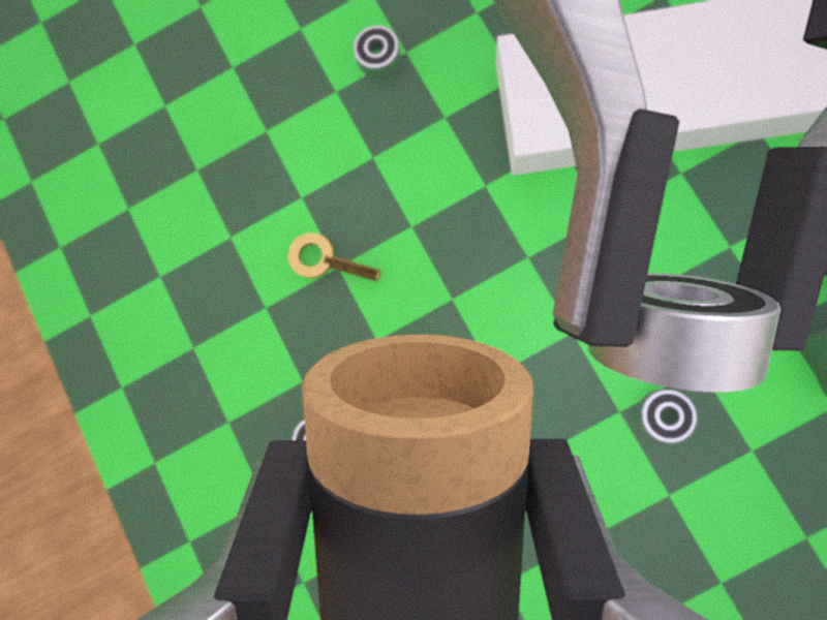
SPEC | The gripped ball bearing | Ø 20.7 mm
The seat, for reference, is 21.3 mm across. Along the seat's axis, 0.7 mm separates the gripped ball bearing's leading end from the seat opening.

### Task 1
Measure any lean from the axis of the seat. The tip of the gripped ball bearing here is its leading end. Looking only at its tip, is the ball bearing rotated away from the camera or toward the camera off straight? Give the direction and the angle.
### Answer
Toward the camera, 2.3°
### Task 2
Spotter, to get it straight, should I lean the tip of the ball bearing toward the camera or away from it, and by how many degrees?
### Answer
Away from the camera, 2.3°
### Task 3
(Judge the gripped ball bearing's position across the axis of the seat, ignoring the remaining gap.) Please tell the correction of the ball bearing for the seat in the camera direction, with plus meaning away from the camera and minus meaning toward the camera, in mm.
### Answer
-10.7 mm
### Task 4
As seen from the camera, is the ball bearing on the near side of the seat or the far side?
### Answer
far
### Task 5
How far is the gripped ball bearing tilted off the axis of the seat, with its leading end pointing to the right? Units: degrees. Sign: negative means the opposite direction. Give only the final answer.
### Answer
-1.4
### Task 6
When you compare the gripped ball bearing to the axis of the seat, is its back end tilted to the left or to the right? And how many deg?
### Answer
1.4° right
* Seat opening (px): [417, 374]
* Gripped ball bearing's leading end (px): [672, 357]
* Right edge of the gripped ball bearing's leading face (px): [762, 366]
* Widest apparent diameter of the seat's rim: 175 px
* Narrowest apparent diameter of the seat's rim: 76 px
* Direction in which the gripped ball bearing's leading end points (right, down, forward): [-0.02, 0.96, 0.29]
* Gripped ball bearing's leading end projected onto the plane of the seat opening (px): [671, 362]
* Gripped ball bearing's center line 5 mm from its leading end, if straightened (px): [677, 319]
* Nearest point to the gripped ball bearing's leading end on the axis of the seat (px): [417, 369]
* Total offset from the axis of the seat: 0.0325 m
